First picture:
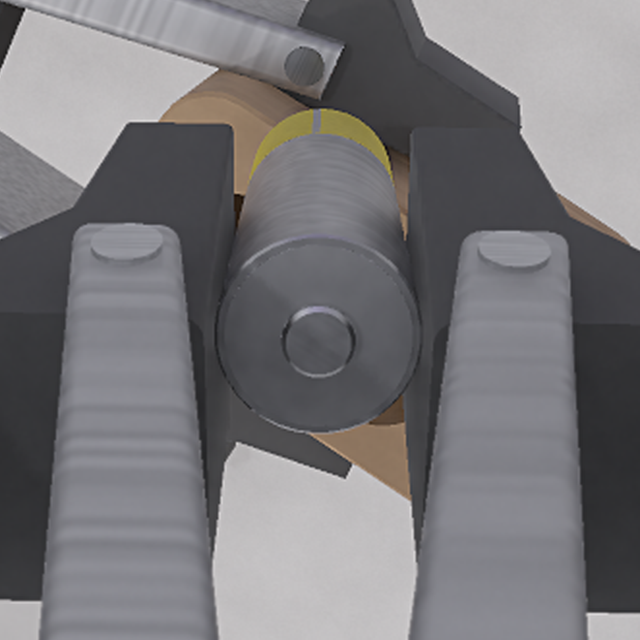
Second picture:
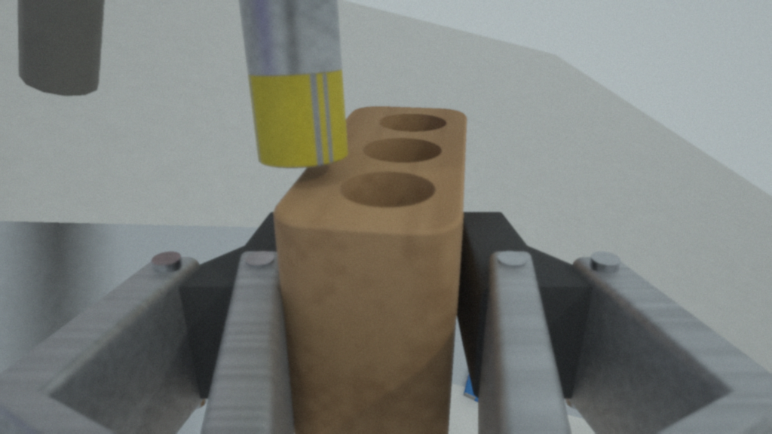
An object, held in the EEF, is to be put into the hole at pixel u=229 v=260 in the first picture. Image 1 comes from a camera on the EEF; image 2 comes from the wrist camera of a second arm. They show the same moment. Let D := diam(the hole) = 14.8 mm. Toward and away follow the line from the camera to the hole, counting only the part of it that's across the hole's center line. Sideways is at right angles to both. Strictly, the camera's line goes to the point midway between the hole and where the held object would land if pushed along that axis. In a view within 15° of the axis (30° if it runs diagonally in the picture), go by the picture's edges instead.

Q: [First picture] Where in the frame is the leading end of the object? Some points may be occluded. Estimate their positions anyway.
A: (321, 176)
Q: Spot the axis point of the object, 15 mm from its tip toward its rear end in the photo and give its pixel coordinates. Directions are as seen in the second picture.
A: (294, 62)
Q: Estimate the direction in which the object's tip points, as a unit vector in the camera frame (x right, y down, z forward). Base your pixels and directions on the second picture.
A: [0.04, 0.94, 0.33]
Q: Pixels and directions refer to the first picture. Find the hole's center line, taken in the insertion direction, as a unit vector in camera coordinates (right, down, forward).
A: [0.12, -0.18, 0.98]
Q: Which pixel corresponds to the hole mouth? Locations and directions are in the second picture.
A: (387, 188)
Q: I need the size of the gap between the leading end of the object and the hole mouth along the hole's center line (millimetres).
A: 3.0
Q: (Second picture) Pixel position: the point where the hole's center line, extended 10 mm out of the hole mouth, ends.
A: (387, 125)
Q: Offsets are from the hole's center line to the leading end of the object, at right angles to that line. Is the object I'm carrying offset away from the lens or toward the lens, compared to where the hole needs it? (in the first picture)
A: It's offset toward the lens.
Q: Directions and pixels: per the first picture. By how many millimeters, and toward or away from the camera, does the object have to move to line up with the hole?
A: 14.0 mm away from the camera.
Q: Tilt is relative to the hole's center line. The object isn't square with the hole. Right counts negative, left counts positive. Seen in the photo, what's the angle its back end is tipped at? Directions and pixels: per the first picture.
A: -5.6°
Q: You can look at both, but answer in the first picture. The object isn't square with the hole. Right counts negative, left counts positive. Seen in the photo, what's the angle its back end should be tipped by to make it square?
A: 5.6°
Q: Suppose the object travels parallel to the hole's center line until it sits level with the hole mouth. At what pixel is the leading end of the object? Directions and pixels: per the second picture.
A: (305, 176)
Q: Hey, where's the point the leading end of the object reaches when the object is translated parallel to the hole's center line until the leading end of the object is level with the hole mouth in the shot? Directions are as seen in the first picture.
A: (324, 170)
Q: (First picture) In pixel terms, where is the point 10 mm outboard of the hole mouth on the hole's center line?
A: (211, 287)
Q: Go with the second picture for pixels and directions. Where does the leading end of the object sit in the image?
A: (303, 158)
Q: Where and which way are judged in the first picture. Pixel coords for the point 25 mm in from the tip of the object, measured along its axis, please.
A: (320, 240)
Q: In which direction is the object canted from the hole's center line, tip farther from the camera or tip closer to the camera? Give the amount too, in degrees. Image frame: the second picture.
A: 6.1° closer
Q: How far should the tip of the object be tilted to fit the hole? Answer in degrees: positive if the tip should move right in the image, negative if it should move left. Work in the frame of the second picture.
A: -2.1°
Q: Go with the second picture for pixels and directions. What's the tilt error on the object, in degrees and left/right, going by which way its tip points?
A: 2.1° right
